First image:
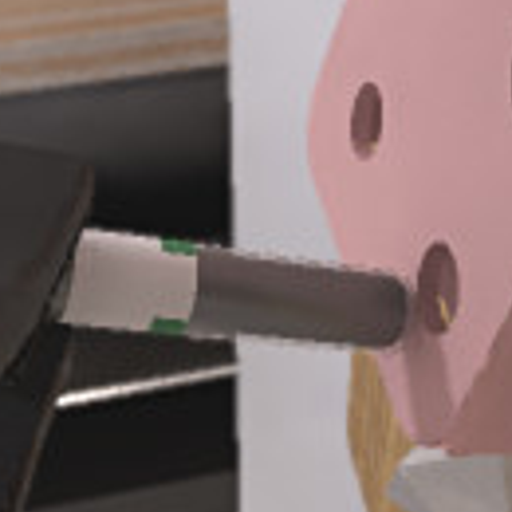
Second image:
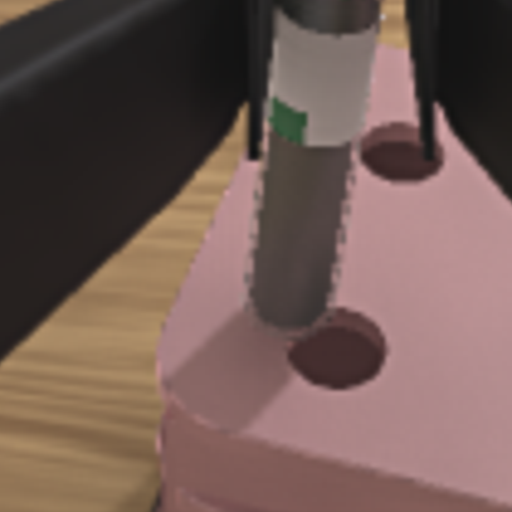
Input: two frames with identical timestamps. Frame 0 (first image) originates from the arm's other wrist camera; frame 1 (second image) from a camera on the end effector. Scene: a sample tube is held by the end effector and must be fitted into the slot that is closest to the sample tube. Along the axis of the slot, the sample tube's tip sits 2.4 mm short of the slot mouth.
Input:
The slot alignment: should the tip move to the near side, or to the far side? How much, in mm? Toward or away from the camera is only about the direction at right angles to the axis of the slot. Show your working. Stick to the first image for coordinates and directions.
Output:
The first image: tip at (399, 313), slot at (437, 288)
The second image: tip at (287, 307), slot at (336, 347)
Let g be the gap along the axis, d the offset away from the first image's camera, and s the offset downward in the first image
s ≈ 3.2 mm
In the first image it looks 4.8 mm out along the axis: 0.89 g + 0.45 d - 0.01 s = 4.8
In the second image it looks -5.9 mm across the axis (right is positive): -0.56 d - 0.83 s = -5.9
Solving: g = 2.5 mm, d = 5.8 mm
So: 5.8 mm to the near side

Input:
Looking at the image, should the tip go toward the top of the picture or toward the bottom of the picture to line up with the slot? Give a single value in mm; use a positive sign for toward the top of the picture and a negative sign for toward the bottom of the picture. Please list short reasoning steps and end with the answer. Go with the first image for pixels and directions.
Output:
Tip at (399, 313), slot at (437, 288)
Gap along the axis ≈ 2.4 mm
Pushed straight in, it lands at (416, 313)
Its miss has a component of 26.2 px toward the bottom of the picture
Scale that way ≈ 8.13 px/mm
Offset = 26.2 / 8.13 = 3.2 mm
So: 3.2

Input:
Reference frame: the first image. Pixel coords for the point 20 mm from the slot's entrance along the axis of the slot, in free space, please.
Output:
(285, 282)

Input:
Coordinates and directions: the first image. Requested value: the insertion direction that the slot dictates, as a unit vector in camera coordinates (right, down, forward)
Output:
[0.93, 0.10, 0.35]

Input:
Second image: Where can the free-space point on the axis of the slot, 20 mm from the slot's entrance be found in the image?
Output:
(345, 218)

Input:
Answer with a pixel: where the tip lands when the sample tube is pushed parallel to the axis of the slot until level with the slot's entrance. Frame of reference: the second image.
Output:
(287, 321)
